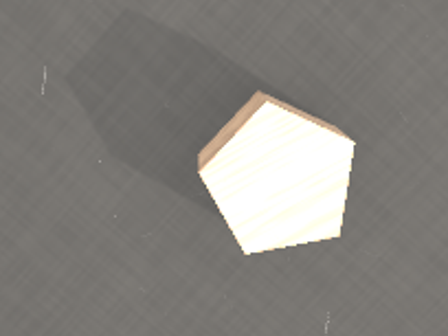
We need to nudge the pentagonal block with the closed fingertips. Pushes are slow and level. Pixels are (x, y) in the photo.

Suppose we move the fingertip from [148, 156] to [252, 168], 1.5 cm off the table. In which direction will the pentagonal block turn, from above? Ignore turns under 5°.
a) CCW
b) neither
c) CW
b
